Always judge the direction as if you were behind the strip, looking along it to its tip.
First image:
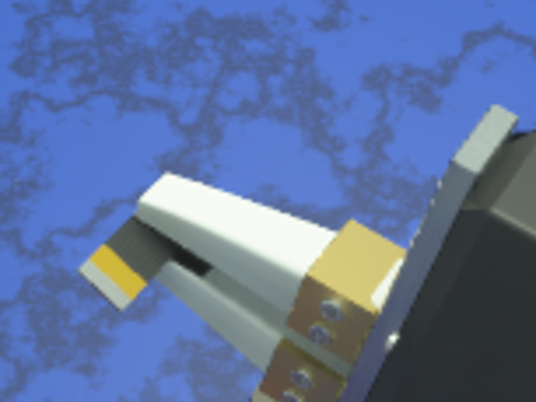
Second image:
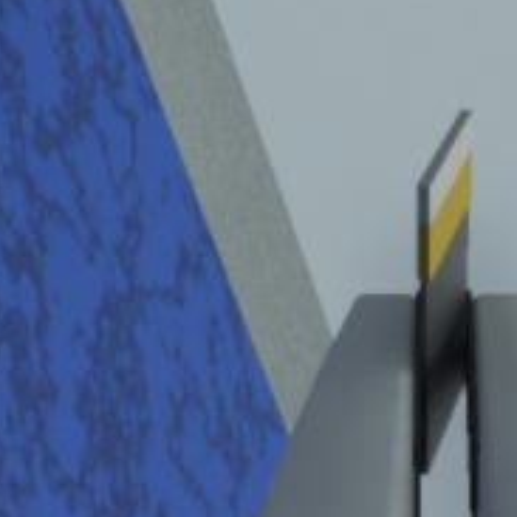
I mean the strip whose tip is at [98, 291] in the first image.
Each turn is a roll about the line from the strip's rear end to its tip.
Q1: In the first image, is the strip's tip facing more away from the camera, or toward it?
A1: toward

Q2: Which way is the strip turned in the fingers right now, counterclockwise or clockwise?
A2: counterclockwise
